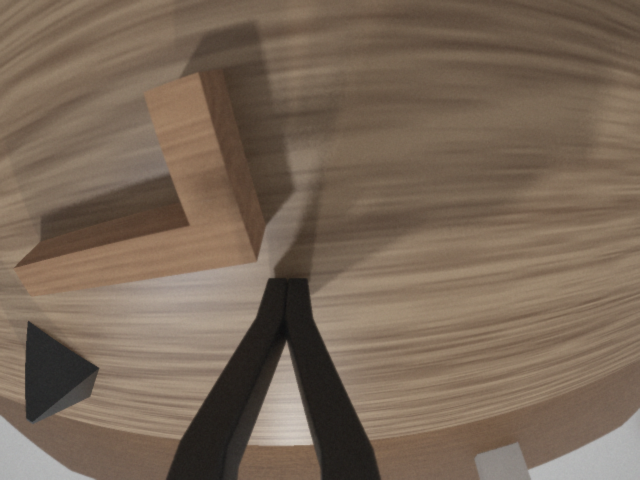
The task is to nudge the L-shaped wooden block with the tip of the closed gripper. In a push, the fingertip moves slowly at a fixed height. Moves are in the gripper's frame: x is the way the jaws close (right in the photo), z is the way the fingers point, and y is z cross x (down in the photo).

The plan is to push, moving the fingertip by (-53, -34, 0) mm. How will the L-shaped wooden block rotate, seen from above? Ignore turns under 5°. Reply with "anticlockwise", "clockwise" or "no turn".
anticlockwise

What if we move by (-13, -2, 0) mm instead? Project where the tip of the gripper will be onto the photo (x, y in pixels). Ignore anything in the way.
(256, 288)
